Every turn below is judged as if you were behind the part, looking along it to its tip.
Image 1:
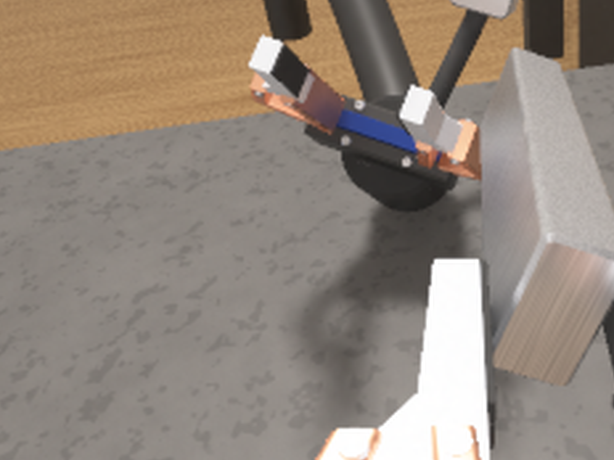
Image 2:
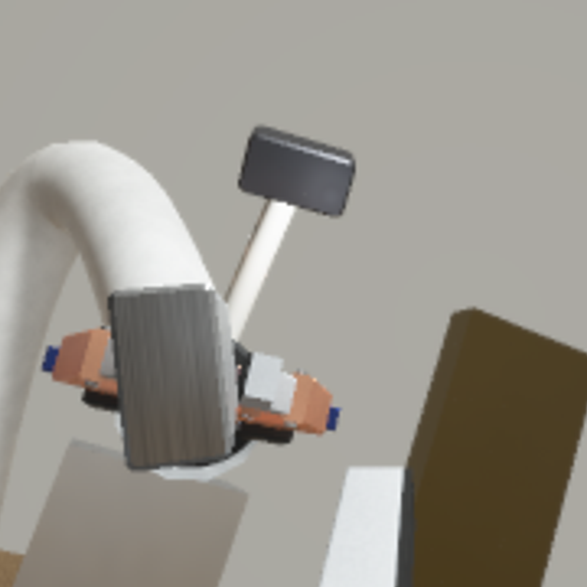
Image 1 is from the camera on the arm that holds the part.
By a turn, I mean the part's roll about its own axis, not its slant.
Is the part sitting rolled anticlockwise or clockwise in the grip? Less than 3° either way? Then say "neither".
clockwise
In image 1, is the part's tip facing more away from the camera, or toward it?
away
